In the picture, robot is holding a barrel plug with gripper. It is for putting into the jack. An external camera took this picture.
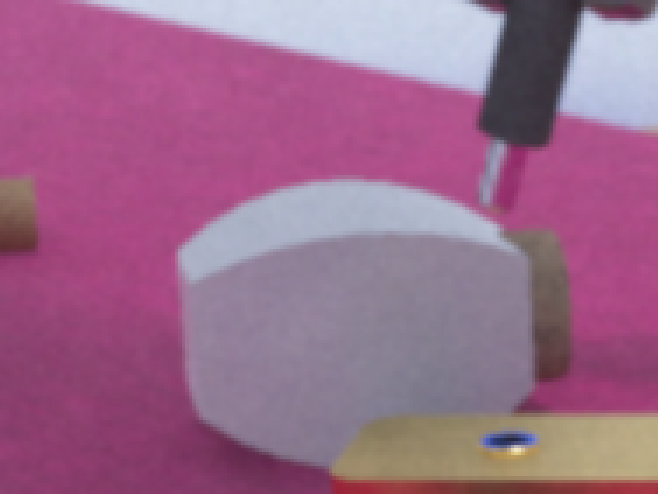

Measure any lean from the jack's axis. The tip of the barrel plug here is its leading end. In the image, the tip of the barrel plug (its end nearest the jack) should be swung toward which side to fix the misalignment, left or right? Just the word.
right
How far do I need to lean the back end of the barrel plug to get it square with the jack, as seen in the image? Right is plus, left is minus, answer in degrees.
-16°
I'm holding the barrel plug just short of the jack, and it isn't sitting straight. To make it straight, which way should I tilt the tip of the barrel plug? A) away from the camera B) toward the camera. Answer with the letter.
B
